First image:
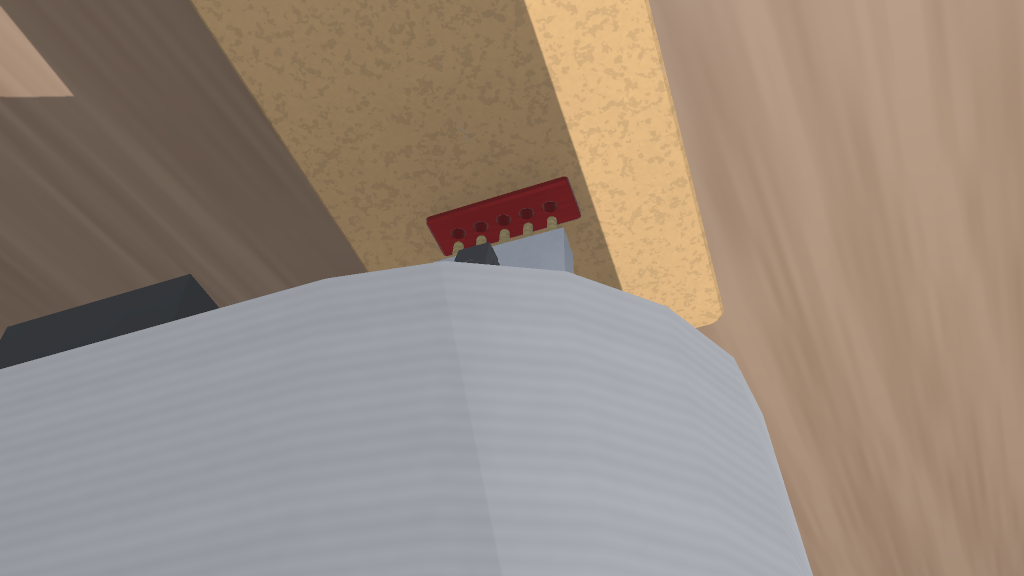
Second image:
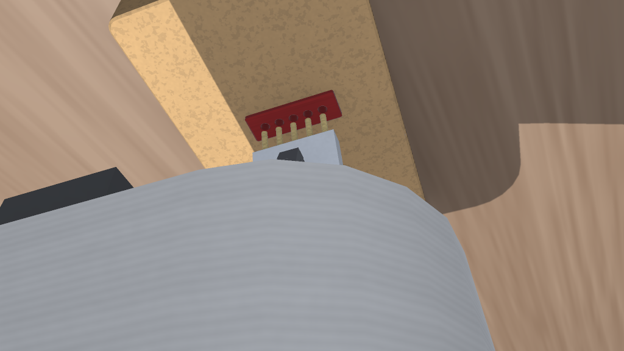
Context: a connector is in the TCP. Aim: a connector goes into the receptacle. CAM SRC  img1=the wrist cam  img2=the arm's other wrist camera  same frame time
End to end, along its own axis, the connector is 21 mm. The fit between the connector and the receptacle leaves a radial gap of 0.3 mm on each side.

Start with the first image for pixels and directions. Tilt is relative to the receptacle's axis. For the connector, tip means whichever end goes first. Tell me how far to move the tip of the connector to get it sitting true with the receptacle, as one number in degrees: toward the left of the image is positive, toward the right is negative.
3.7°
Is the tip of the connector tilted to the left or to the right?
The tip is tilted to the right.
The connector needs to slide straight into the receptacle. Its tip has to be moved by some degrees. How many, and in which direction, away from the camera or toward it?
9.8 degrees, toward the camera.
